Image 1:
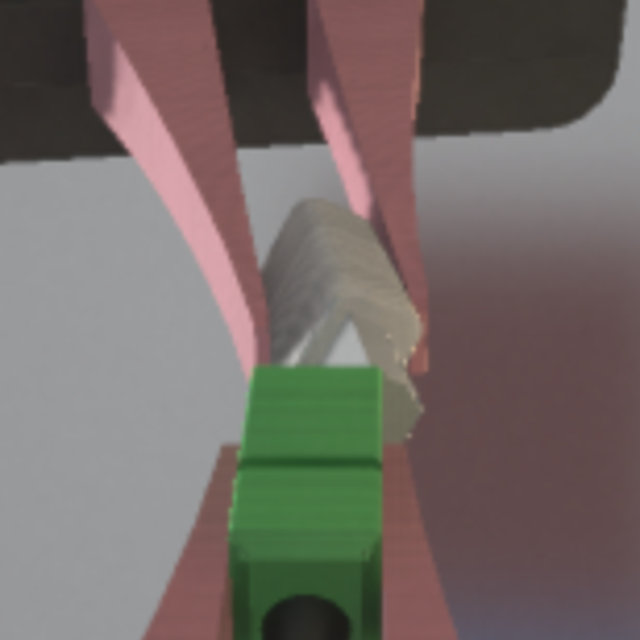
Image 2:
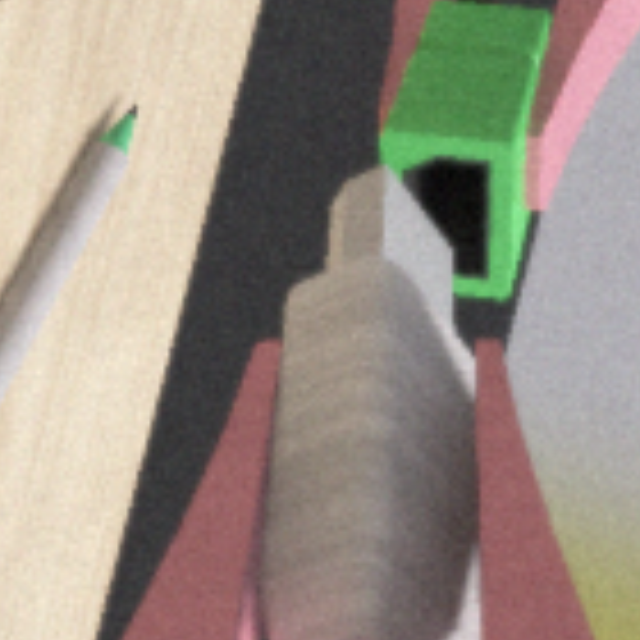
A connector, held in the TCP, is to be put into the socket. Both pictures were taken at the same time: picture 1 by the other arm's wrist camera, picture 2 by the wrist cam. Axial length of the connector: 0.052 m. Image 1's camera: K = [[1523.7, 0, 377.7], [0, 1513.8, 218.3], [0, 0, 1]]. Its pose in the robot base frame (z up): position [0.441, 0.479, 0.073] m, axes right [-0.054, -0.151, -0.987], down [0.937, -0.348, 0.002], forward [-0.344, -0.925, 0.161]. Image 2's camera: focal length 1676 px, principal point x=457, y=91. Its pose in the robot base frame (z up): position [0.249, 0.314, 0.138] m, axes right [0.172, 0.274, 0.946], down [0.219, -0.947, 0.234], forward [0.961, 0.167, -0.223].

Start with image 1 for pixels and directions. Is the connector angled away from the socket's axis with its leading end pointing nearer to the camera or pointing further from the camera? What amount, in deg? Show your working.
Leading end at x=372, y=435
50 mm back along its center line: x=306, y=258
If it were straight, that would be at x=373, y=223
The difference has a component of 33.6 px further from the camera
At about 6.7 px/mm, that's 33.6 / 6.7 = 5.0 mm
Its back end leans asin(5.0 / 50) = 6° that way, so its leading end points nearer to the camera
Answer: nearer, 6°
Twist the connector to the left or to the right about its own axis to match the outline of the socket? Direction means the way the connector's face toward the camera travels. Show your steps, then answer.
Across its leading end, its midline runs from x=342, y=486 to x=402, y=382
Matched to the socket, that would run from x=372, y=490 to x=371, y=378
So it's rolled about 29° to the right
Answer: left
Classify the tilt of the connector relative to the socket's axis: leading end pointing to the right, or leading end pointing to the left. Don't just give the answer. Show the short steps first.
Leading end at x=372, y=435
50 mm back along its center line: x=306, y=258
If it were straight, that would be at x=373, y=223
The difference has a component of 66.3 px to the left
At about 7.55 px/mm, that's 66.3 / 7.55 = 8.8 mm
Its back end leans asin(8.8 / 50) = 10° that way, so its leading end points to the right
Answer: right
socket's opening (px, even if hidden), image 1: x=318, y=443
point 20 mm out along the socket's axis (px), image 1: x=324, y=344
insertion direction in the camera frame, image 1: [0.00, 0.44, -0.90]
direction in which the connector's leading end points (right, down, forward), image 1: [0.18, 0.34, -0.92]
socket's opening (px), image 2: x=446, y=217
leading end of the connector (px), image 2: x=388, y=220
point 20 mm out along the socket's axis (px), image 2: x=406, y=349
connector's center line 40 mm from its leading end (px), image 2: x=374, y=560
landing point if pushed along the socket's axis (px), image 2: x=391, y=211
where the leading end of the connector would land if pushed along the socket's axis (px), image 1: x=372, y=443
